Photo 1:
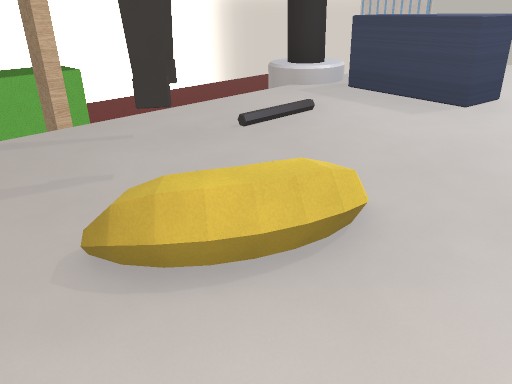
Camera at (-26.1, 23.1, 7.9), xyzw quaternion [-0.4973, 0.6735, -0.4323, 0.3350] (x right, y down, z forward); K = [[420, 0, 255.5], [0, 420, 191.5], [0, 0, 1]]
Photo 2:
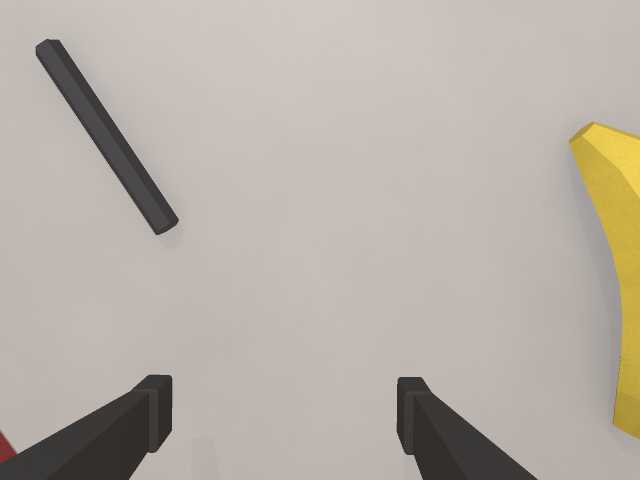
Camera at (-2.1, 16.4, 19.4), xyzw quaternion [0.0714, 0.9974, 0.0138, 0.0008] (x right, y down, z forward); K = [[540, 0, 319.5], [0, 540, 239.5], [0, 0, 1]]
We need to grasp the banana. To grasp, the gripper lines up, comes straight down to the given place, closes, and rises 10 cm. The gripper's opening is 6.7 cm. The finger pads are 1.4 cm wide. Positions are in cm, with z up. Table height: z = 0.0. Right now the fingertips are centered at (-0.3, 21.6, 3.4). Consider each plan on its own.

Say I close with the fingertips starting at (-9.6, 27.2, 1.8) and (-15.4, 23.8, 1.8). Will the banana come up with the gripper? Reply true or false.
false

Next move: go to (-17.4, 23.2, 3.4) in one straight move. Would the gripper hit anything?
No.

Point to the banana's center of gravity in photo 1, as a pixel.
(243, 210)

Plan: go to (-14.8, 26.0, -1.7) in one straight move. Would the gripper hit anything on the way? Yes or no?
Yes

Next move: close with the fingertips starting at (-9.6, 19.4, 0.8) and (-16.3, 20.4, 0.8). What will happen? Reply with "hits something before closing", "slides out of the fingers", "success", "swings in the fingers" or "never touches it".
success

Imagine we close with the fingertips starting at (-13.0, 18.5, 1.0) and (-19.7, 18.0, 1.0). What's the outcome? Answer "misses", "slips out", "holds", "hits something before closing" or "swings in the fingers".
hits something before closing

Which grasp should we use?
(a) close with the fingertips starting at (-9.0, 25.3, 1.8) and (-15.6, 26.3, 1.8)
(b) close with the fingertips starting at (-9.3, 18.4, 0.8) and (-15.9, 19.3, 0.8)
(b)

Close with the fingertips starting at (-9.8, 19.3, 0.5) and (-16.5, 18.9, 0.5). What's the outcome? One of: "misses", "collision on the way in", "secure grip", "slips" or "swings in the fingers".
secure grip

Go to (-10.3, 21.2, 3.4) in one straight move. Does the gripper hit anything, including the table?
No.

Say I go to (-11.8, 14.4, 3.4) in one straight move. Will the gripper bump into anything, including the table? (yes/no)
no
